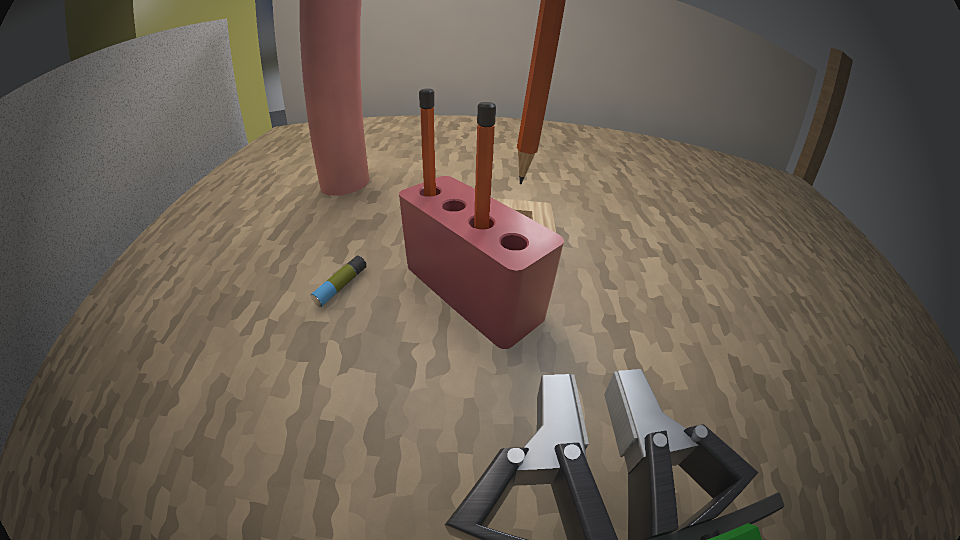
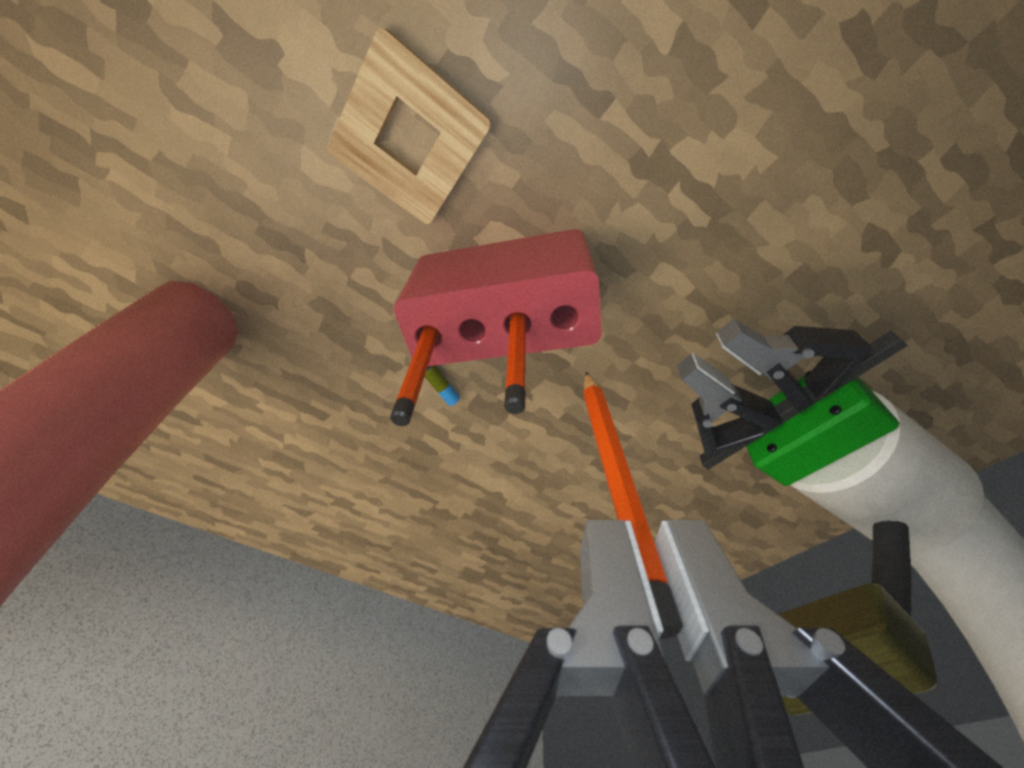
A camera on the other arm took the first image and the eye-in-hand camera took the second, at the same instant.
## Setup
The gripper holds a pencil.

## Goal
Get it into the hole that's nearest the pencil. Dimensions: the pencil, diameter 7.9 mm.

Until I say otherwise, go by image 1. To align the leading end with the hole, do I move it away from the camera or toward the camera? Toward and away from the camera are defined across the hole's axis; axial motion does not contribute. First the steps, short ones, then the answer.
Image 1: leading end at (520, 183), hole at (514, 241)
Image 2: leading end at (586, 372), hole at (564, 318)
Let g be the gap along the axis, d the offset away from image 1's camera, and s the offset to the right in image 1
s ≈ 0.0 mm
In image 1 it looks 22.7 mm out along the axis: 0.82 g + 0.58 d = 22.7
In image 2 it looks 23.2 mm out along the axis: 0.49 g - 0.69 d - 0.53 s = 23.2
Solving: g = 34.3 mm, d = -9.3 mm
Answer: Away
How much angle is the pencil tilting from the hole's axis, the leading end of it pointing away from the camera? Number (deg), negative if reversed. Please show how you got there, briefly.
If it were straight, the pencil would be seen about 65° from end-on
It's seen about 64° from end-on
Its tail end leans 65 - 64 = 1° toward the camera, so its leading end points away from the camera
Answer: 1
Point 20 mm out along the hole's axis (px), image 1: (518, 204)
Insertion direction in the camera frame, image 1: [-0.04, 0.75, 0.66]
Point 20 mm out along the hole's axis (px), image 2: (568, 341)
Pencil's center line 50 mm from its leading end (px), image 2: (613, 459)
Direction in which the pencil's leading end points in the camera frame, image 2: [0.00, -0.58, 0.81]
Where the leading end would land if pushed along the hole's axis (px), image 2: (578, 329)
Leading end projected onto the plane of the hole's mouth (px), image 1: (512, 253)
